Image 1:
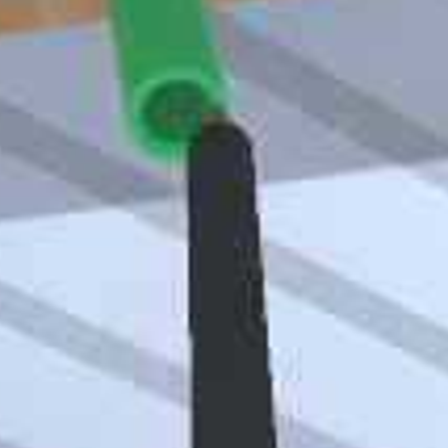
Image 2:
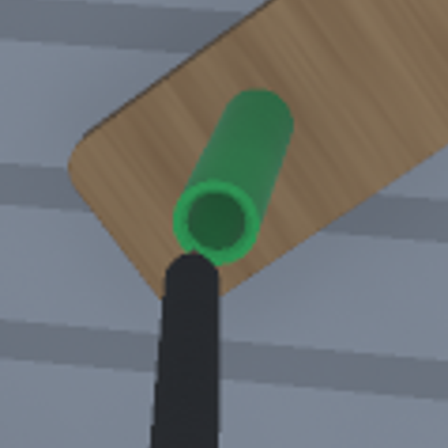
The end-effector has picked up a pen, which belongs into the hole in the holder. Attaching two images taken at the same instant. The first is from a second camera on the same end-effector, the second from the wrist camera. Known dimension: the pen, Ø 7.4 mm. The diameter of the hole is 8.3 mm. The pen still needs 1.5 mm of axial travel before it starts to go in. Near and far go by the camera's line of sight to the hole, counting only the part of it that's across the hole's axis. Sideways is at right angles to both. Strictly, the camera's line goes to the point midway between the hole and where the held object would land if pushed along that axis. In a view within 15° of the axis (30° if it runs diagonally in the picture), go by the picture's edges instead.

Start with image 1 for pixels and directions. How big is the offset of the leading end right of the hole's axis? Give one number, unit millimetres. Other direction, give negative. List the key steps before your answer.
Leading end at [217, 106], hole at [177, 115]
Gap along the axis ≈ 1.5 mm
Pushed straight in, it lands at [216, 100]
Its miss has a component of 40.6 px right
Scale that way ≈ 8.57 px/mm
Offset = 40.6 / 8.57 = 4.7 mm
Answer: 4.7
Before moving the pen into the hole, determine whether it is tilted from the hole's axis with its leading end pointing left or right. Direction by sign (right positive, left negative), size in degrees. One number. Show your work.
Leading end at [217, 106]
50 mm back along its center line: [228, 339]
If it were straight, that would be at [280, 368]
The difference has a component of 44.4 px left
At about 10.57 px/mm, that's 44.4 / 10.57 = 4.2 mm
Its tail end leans asin(4.2 / 50) = 5° that way, so its leading end points right
Answer: 5
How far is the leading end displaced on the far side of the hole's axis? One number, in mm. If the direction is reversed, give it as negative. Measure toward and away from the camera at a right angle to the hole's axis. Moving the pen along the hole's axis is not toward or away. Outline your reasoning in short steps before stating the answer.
Image 1: leading end at [217, 106], hole at [177, 115]
Image 2: leading end at [193, 251], hole at [215, 223]
Let g be the gap along the axis, d the offset away from image 1's camera, and s the offset to the right in image 1
s ≈ 4.7 mm
In image 1 it looks 0.0 mm out along the axis: 0.5 g + 0.86 d - 0.02 s = 0.0
In image 2 it looks 4.8 mm out along the axis: 0.32 g - 0.41 d + 0.86 s = 4.8
Solving: g = 1.4 mm, d = -0.7 mm
Answer: -0.7
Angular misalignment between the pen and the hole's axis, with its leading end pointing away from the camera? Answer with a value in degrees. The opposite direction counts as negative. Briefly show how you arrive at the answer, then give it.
Leading end at [217, 106]
50 mm back along its center line: [228, 339]
If it were straight, that would be at [280, 368]
The difference has a component of 37.7 px towards the camera
At about 8.3 px/mm, that's 37.7 / 8.3 = 4.5 mm
Its tail end leans asin(4.5 / 50) = 5° that way, so its leading end points away from the camera
Answer: 5
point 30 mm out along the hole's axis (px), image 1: [207, 260]
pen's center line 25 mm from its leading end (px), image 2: [190, 316]
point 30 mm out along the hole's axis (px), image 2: [185, 295]
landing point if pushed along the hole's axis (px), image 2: [194, 248]
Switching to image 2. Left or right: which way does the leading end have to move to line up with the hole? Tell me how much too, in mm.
1.3 mm right
